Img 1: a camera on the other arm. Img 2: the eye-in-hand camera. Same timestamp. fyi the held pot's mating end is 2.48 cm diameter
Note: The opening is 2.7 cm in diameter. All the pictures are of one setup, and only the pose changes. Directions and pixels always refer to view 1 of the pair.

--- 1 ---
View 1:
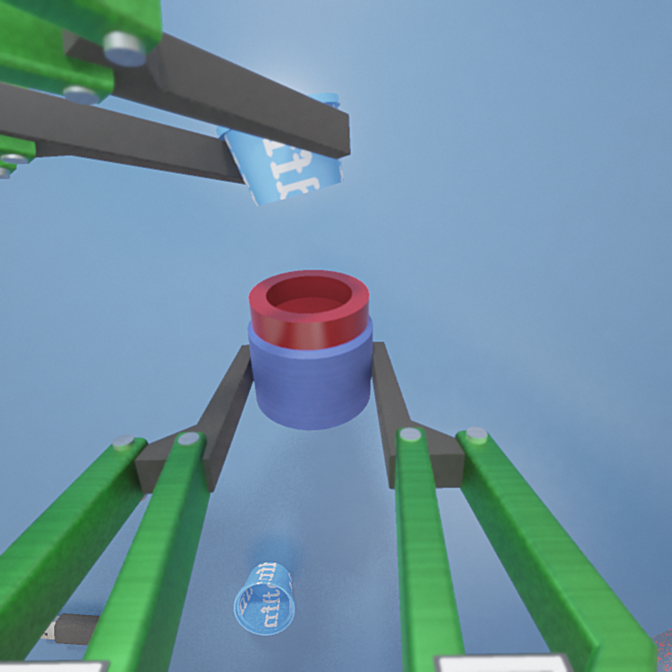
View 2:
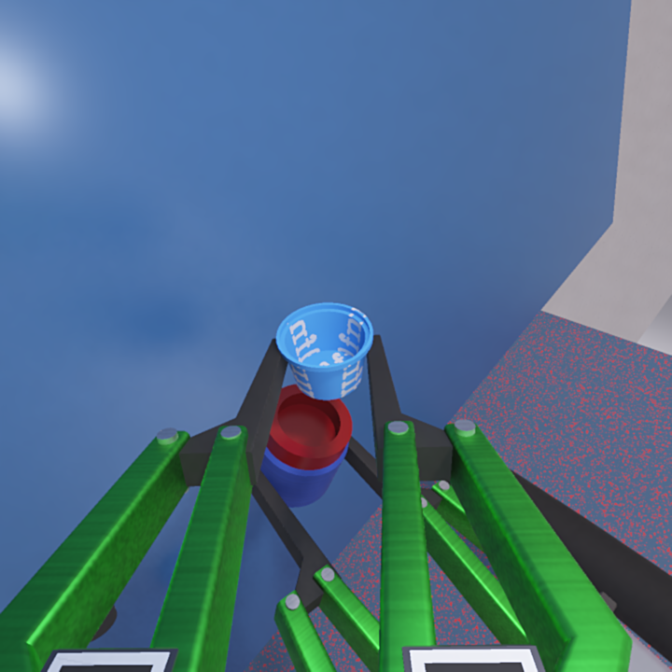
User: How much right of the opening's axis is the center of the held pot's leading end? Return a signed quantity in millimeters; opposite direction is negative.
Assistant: -1.4
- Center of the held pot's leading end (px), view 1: [299, 193]

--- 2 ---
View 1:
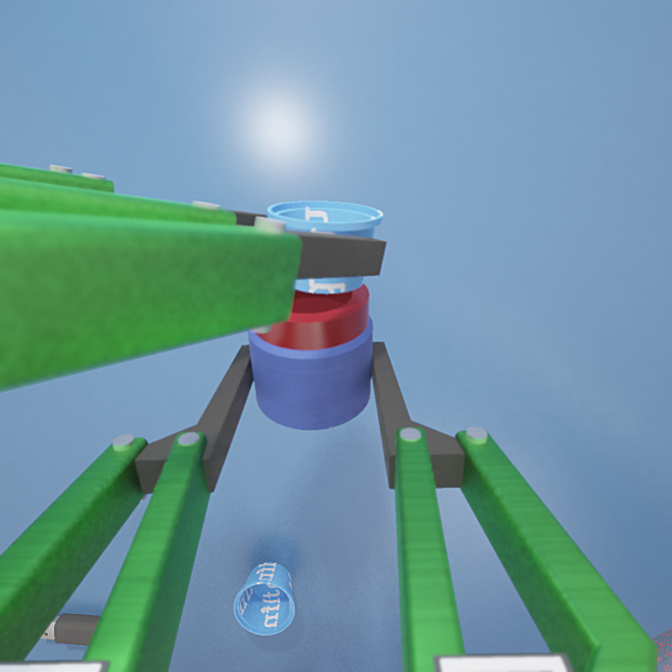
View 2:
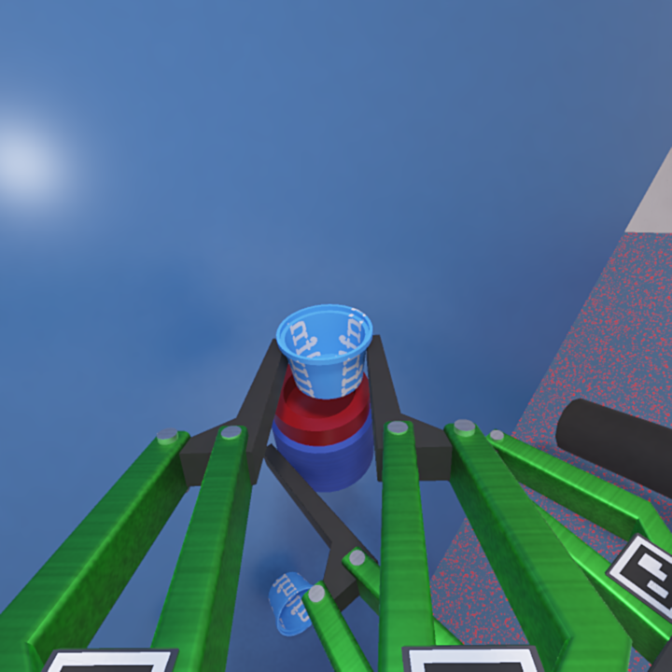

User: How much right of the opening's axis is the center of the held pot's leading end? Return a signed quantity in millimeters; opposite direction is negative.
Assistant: 4.4
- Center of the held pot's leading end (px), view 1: [322, 278]

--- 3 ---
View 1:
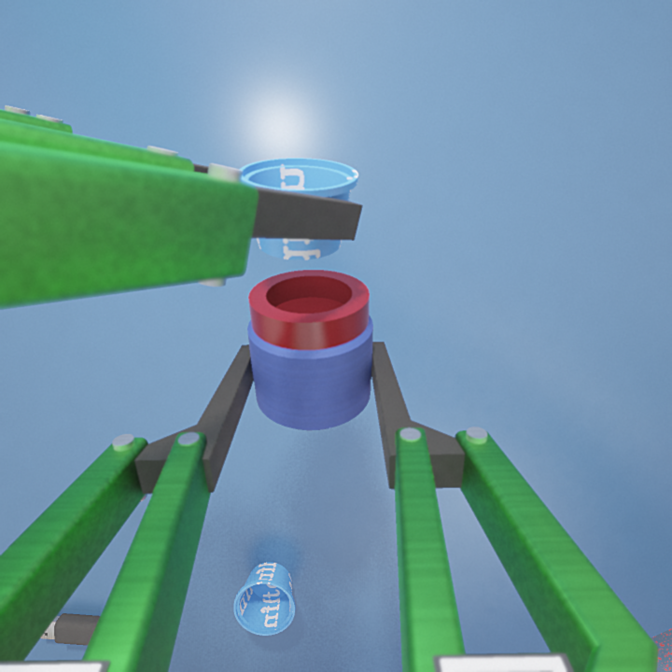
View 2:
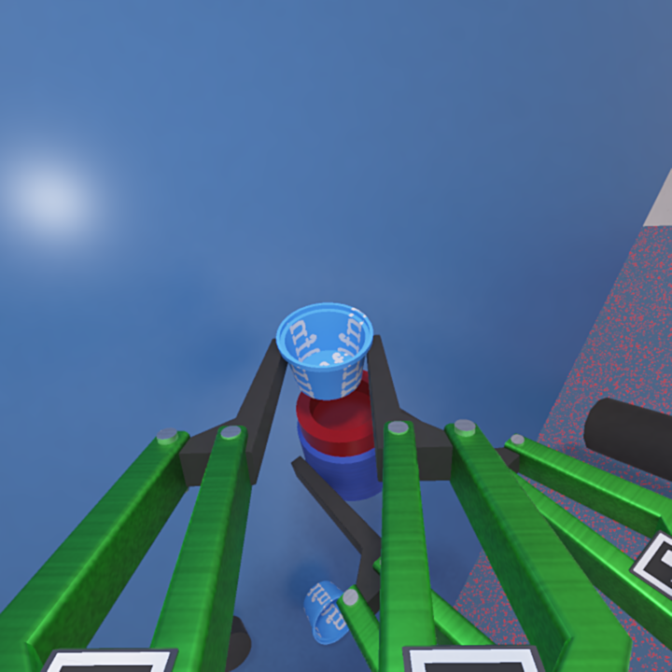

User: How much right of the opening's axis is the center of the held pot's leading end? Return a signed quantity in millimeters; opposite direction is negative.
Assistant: -2.1
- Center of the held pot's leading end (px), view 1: [299, 242]

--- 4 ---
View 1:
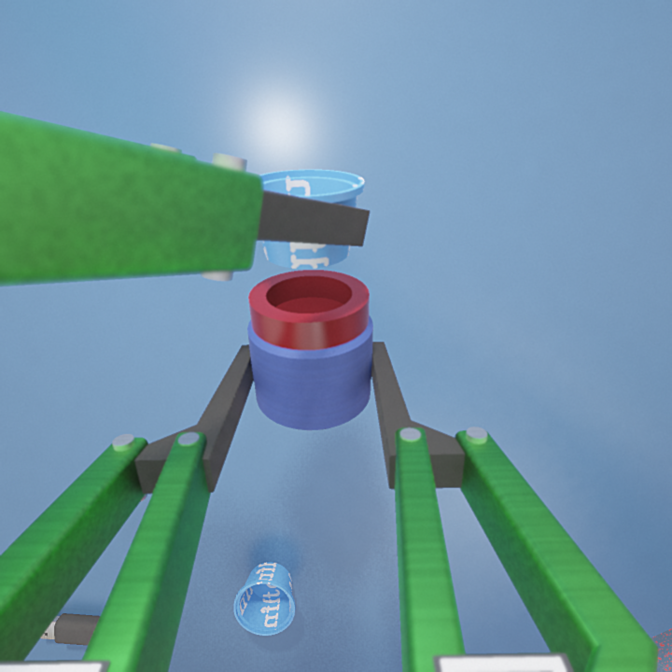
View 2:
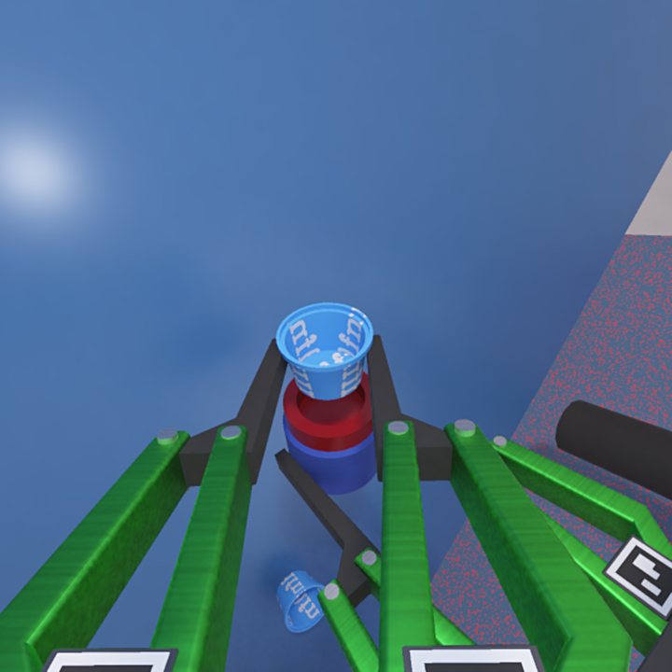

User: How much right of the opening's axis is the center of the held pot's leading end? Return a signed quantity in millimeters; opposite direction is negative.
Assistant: 0.0
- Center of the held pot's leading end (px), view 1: [307, 252]
